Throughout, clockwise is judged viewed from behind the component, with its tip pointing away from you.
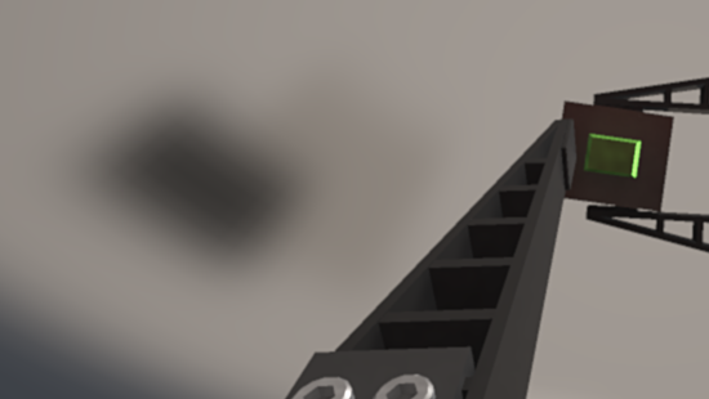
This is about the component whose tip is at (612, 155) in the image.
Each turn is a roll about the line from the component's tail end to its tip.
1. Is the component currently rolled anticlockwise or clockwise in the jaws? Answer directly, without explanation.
anticlockwise
